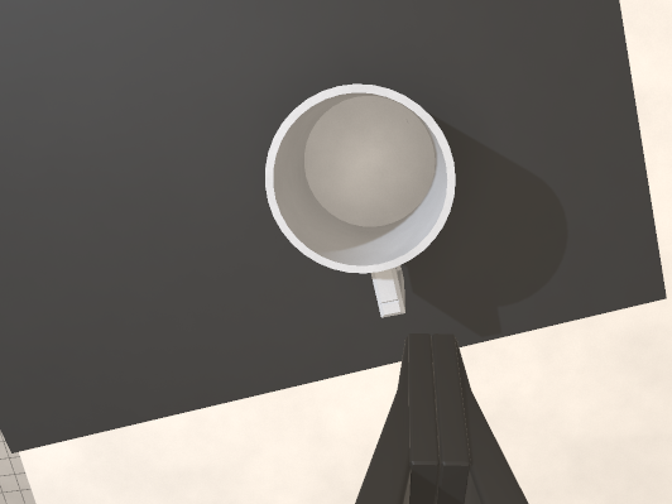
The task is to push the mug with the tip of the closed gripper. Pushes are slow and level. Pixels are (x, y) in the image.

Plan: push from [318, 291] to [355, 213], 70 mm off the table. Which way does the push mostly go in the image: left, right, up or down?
up

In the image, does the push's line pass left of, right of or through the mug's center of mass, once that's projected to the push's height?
Through it

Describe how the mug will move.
It slides along with almost no turn.
